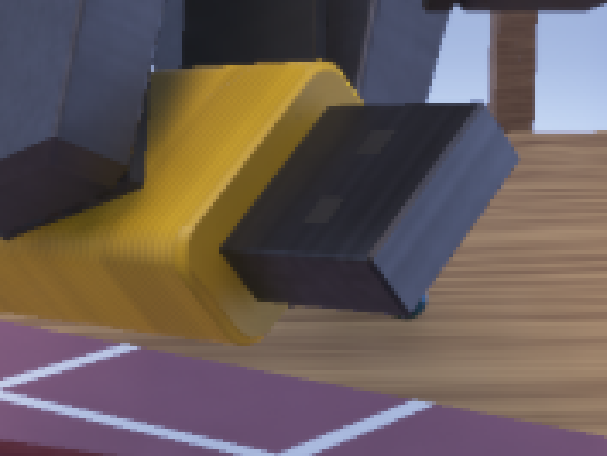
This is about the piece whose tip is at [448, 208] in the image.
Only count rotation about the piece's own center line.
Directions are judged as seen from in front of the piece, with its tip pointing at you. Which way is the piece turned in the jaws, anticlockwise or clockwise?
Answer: Clockwise
